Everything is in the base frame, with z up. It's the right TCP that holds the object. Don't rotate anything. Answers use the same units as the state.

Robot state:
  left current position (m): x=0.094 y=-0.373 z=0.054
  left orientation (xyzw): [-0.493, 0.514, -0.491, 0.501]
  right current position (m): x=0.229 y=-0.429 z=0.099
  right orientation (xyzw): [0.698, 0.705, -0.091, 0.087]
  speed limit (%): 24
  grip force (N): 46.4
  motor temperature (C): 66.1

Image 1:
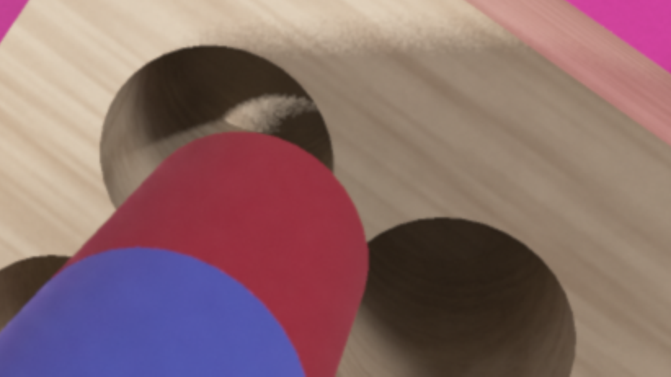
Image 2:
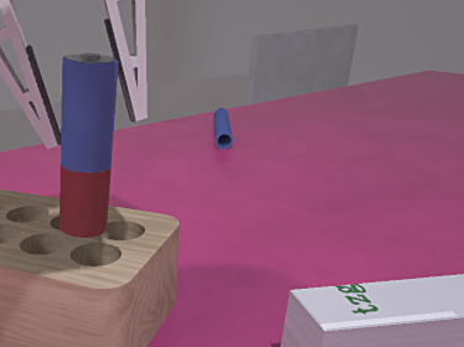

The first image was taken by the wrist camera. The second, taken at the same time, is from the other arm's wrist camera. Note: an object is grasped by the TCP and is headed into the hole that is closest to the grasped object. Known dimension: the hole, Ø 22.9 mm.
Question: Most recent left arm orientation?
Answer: [-0.493, 0.514, -0.491, 0.501]
